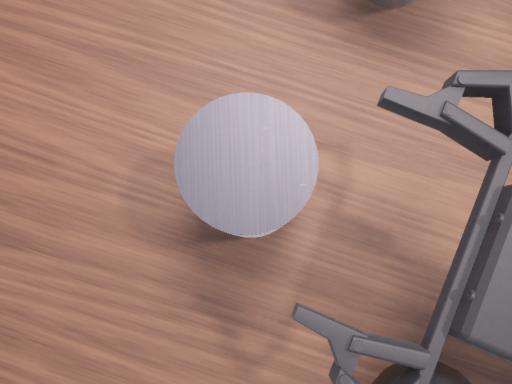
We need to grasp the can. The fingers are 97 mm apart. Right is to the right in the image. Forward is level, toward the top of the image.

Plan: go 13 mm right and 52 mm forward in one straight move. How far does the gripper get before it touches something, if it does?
All the way
